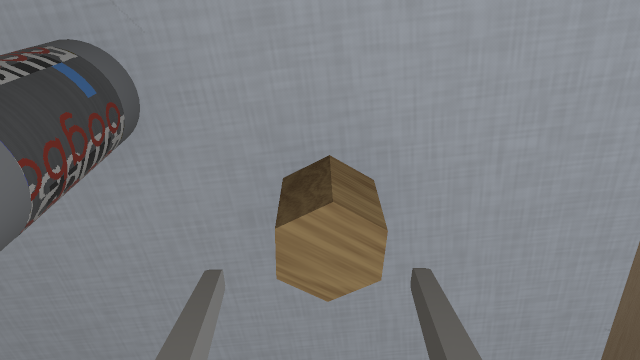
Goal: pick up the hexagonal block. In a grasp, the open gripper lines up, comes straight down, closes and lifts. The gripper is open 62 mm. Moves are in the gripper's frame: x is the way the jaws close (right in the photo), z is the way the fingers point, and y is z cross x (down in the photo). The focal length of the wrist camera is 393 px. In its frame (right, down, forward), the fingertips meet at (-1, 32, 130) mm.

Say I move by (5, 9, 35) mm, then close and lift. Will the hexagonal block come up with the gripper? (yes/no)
yes

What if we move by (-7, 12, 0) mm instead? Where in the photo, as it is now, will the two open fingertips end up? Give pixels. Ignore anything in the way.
(208, 304) and (387, 303)

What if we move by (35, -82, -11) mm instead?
(336, 12) and (633, 11)

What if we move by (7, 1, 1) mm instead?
(247, 278) and (432, 276)

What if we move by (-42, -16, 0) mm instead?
(82, 240) and (282, 238)
